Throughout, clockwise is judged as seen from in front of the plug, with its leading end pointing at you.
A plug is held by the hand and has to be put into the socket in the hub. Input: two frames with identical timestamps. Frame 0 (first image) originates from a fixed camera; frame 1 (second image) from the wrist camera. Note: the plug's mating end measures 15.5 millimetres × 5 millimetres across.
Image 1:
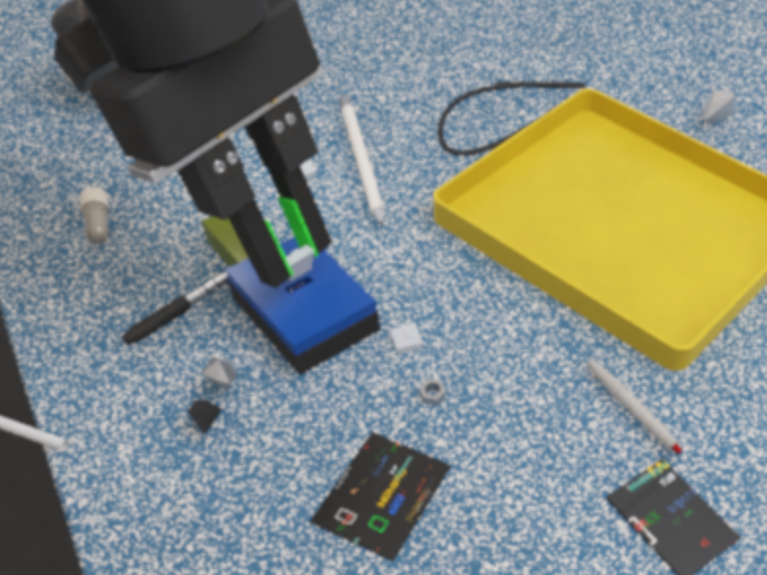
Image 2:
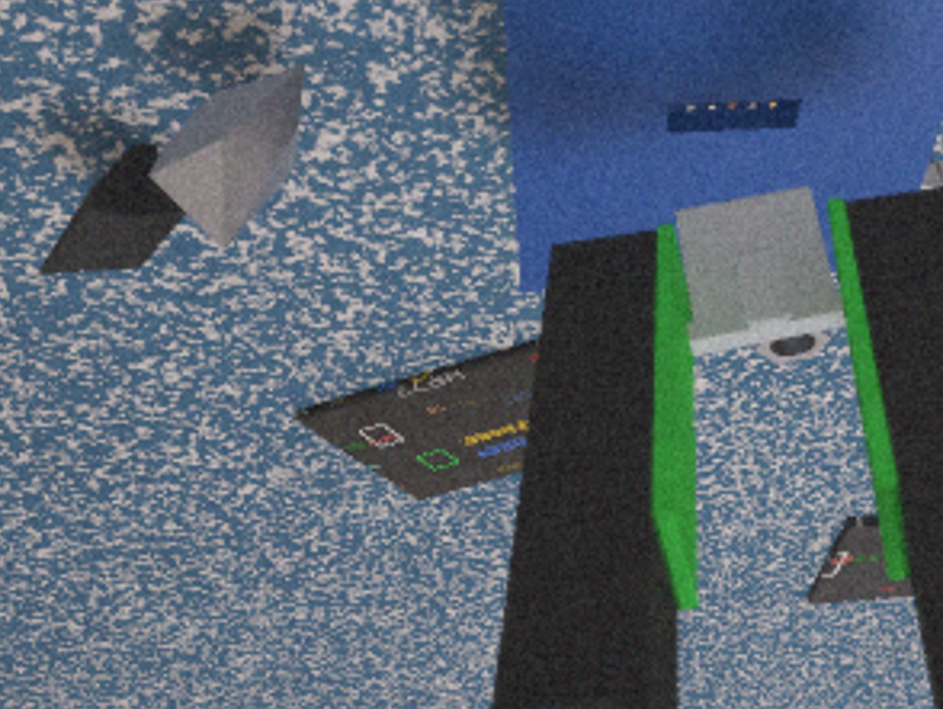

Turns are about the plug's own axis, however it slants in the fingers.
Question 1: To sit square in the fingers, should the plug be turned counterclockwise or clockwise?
Clockwise

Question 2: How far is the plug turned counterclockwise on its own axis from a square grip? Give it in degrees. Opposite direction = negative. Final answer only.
5
